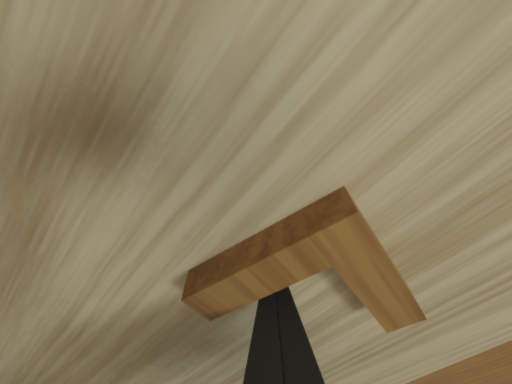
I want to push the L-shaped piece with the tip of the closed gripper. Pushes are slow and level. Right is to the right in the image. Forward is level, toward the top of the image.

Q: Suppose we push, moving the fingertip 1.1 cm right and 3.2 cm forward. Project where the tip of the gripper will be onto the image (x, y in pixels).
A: (304, 237)

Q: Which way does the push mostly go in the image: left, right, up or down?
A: up

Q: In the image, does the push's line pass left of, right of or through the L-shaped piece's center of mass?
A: Left of it

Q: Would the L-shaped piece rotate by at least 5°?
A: Yes.

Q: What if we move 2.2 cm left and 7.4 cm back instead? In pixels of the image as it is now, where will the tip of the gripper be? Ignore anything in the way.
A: (235, 362)

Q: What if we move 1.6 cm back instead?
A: (273, 307)

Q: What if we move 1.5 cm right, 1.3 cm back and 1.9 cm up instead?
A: (309, 341)
